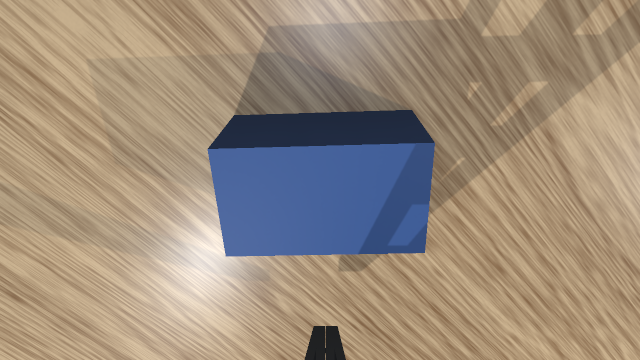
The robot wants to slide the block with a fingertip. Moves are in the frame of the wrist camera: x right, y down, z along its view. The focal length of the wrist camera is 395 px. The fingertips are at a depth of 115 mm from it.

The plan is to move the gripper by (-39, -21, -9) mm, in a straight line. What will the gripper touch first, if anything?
Nothing
